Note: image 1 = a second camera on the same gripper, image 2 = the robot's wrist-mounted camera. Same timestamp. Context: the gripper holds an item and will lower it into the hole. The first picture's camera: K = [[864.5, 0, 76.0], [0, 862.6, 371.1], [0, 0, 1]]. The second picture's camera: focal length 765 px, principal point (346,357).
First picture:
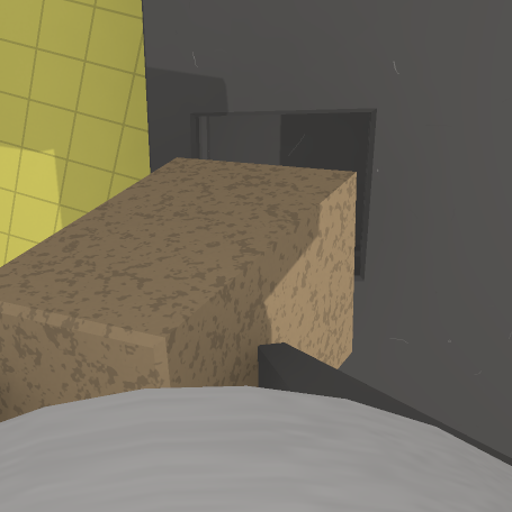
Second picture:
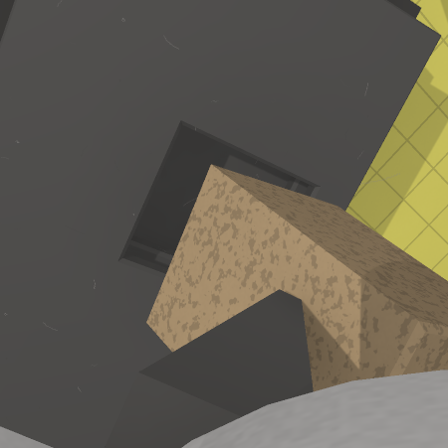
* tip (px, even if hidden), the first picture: (266,251)
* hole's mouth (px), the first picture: (278,198)
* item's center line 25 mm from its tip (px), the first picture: (203,306)
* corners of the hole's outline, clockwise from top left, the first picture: (194,117), (371,113), (359,277), (198,273)
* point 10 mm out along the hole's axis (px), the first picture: (274,213)
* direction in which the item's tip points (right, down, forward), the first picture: [0.59, -0.48, 0.64]
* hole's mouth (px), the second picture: (220,223)
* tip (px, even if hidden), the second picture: (243,259)
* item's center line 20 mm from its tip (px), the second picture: (292,301)
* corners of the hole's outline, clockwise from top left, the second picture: (183,125), (315,188), (253,307), (123,259)
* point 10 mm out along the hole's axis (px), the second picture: (227,238)
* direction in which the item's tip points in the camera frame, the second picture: [-0.59, -0.52, 0.61]
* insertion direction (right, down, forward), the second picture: [-0.29, -0.50, 0.81]
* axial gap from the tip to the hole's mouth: 27 mm
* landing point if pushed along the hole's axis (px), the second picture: (224,216)
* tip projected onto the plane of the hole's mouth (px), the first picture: (278,207)
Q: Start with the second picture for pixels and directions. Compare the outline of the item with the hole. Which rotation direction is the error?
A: Counterclockwise
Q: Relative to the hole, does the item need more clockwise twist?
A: Yes.
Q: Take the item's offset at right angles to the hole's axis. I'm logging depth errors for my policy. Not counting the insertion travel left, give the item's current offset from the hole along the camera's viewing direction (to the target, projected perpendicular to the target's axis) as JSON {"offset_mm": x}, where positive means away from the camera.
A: {"offset_mm": -1}
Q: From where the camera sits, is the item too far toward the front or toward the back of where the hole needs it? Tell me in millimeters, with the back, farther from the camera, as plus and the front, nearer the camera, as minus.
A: -1 mm
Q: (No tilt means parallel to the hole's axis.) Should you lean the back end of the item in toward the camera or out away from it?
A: toward
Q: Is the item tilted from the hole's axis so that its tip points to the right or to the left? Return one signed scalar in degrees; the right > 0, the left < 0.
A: -16
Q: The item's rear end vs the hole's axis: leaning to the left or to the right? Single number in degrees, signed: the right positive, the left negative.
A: 16
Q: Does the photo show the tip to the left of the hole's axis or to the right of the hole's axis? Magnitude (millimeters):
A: right, 1 mm
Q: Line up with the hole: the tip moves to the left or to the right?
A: left
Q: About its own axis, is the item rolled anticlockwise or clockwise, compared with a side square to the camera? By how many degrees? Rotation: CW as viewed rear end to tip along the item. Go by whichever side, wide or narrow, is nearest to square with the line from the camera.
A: anticlockwise, 22 deg
